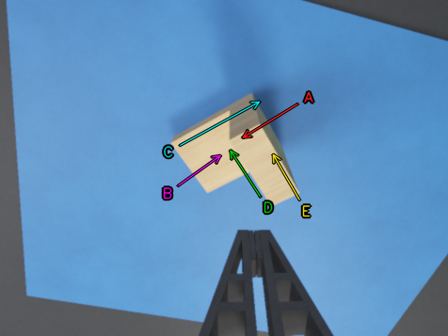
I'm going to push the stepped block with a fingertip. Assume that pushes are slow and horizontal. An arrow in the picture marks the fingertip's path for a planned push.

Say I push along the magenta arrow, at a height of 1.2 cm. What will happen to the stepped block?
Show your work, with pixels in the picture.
The push goes from [177, 185] to [220, 155].
In the picture, it goes mostly right.
The center of mass is at [244, 146]. Projected to the push's height, it's at [243, 139].
The push's line passes through the center of mass.
Pushing right, through the center of mass, slides it with almost no turn.
Answer: It slides along with almost no turn.
